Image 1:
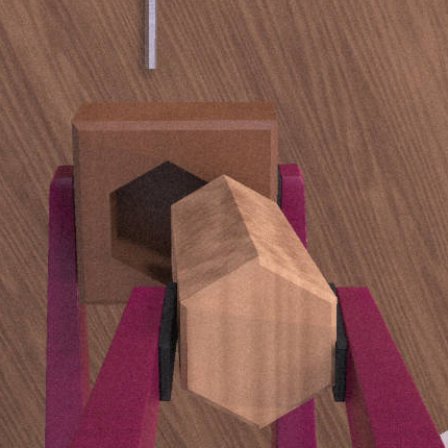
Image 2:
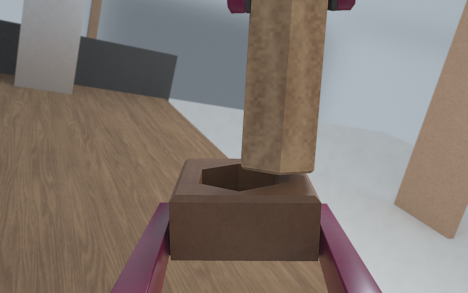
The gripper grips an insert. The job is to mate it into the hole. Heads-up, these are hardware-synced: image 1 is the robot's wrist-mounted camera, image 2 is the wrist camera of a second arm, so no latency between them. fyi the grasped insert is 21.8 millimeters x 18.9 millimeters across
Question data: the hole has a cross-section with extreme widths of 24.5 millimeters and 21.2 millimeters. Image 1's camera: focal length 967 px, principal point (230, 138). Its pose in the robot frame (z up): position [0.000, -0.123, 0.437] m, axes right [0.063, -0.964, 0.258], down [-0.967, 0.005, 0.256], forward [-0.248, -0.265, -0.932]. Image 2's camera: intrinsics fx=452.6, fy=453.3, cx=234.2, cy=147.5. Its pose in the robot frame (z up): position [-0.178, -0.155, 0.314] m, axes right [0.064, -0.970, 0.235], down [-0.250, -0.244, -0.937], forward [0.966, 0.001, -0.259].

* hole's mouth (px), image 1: (168, 225)
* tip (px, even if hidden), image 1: (223, 233)
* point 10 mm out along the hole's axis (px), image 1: (166, 244)
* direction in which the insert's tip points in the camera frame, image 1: [-0.08, -0.13, 0.99]
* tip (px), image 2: (275, 167)
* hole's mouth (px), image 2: (238, 176)
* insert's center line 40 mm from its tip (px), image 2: (286, 16)
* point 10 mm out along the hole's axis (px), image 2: (239, 140)
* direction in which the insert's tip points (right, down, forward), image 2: [-0.06, 0.99, 0.14]
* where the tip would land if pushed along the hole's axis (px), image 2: (275, 177)
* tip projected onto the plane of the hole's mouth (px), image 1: (223, 228)
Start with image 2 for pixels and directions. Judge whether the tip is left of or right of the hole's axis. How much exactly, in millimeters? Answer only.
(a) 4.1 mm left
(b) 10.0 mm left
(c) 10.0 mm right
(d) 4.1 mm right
c
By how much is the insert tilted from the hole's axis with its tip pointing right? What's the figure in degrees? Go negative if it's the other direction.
-3
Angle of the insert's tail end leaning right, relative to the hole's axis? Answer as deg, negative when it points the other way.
3
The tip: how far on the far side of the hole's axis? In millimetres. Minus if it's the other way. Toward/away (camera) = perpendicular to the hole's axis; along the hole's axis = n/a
-0.2
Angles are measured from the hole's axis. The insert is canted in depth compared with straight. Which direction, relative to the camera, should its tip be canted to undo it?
Away from the camera
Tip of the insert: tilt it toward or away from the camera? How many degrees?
Away, 7°
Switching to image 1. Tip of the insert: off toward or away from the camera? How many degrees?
Away, 7°
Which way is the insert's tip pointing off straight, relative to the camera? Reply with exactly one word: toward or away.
away
